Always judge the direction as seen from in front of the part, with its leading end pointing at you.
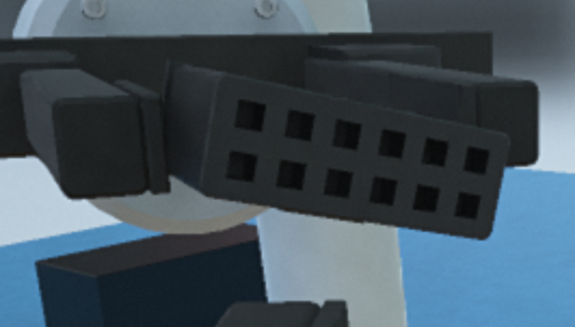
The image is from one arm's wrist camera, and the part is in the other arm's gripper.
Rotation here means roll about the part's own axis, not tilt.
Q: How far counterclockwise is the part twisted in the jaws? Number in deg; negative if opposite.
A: -14
